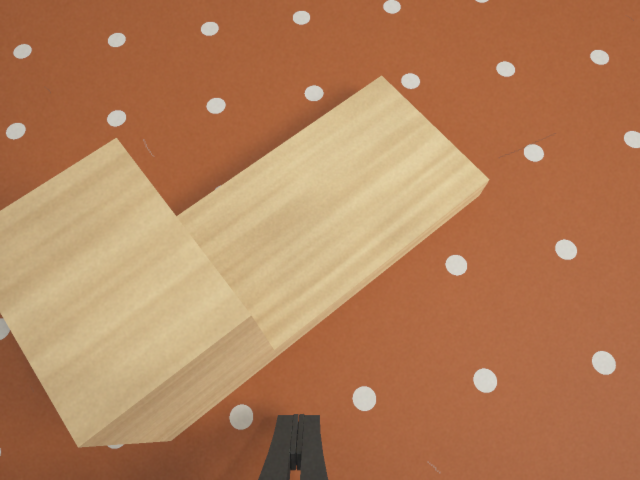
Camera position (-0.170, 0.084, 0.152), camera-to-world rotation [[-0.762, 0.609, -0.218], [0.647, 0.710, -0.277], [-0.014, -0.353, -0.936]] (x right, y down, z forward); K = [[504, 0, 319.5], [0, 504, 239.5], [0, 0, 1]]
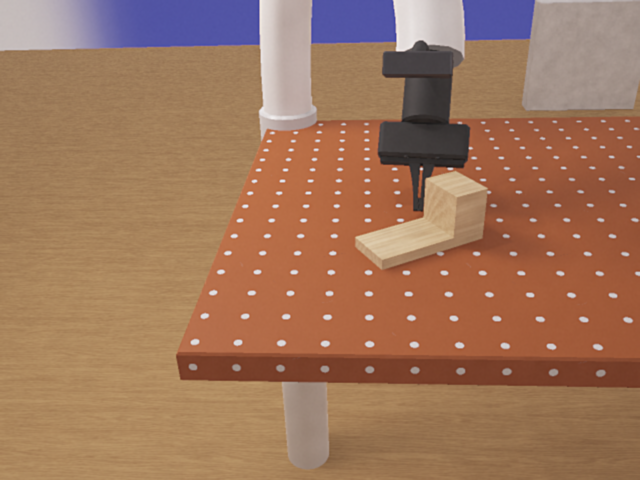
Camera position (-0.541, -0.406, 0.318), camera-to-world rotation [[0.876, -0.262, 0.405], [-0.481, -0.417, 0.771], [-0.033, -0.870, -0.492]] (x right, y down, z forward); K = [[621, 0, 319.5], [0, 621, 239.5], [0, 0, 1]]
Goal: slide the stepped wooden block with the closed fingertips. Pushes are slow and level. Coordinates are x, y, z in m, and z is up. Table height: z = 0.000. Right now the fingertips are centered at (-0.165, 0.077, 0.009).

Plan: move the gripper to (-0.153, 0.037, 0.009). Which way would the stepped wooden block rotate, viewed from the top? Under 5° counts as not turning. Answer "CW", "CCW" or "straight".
CW

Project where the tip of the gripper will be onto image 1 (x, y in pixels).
(176, 337)
